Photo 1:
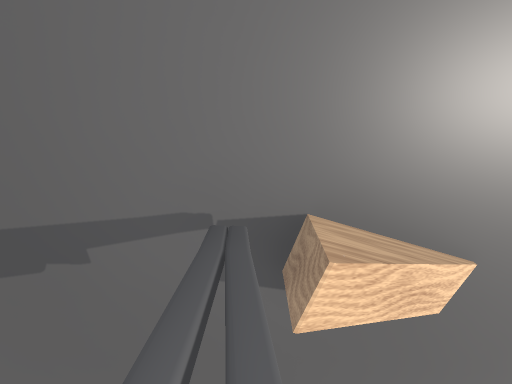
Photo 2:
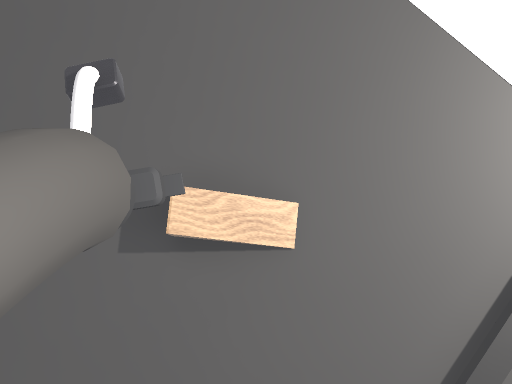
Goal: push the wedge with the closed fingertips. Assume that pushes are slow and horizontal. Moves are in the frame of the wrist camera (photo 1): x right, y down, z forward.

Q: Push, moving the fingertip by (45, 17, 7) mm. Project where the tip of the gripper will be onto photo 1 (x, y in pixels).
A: (313, 262)

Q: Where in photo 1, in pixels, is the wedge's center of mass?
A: (364, 276)

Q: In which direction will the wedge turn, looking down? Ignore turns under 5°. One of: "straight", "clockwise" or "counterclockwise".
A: straight
